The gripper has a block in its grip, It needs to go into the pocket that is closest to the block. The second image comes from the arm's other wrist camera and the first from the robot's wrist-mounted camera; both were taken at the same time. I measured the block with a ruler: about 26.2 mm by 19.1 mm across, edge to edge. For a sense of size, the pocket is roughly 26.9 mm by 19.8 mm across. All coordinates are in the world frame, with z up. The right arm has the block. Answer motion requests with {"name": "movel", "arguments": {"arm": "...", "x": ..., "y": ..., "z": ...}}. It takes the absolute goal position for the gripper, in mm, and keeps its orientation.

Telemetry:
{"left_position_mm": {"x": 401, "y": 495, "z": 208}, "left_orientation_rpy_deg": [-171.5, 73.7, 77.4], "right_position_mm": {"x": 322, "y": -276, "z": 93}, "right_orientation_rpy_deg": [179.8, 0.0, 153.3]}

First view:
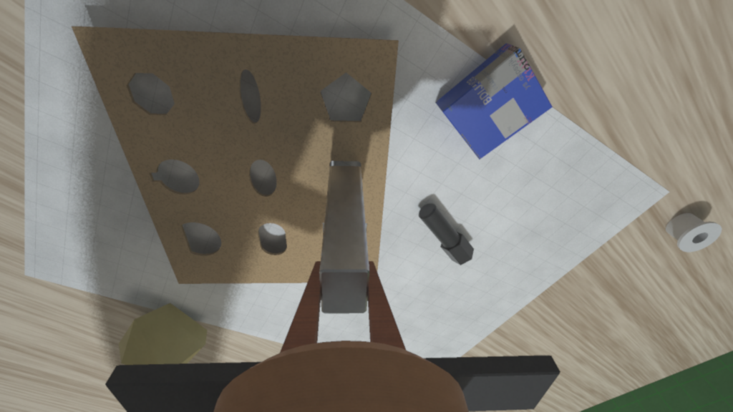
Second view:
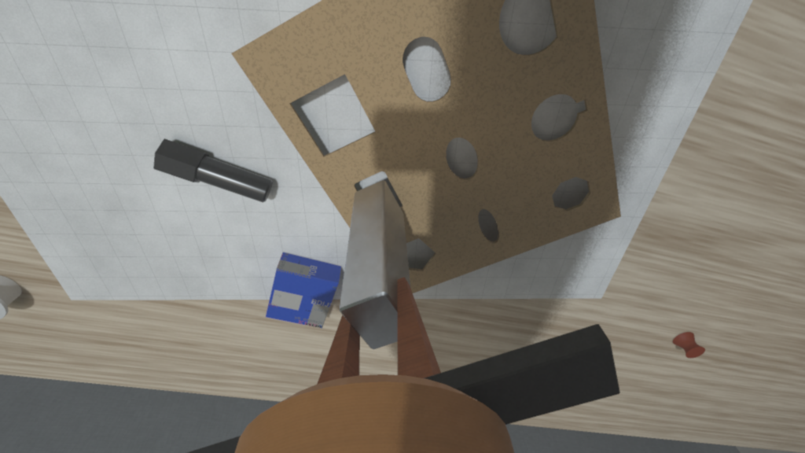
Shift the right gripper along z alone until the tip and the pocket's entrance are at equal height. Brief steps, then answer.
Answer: Now at {"x": 322, "y": -276, "z": 93}
Move by {"x": 0, "y": 0, "z": -7}
x: 322 + 0 = 322
y: -276 + 0 = -276
z: 93 - 7 = 86
=> {"name": "movel", "arguments": {"arm": "right", "x": 322, "y": -276, "z": 86}}

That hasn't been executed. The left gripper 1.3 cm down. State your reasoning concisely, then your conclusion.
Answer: Now at {"x": 401, "y": 495, "z": 208}
Move by {"x": 0, "y": 0, "z": -13}
x: 401 + 0 = 401
y: 495 + 0 = 495
z: 208 - 13 = 195
=> {"name": "movel", "arguments": {"arm": "left", "x": 401, "y": 495, "z": 195}}
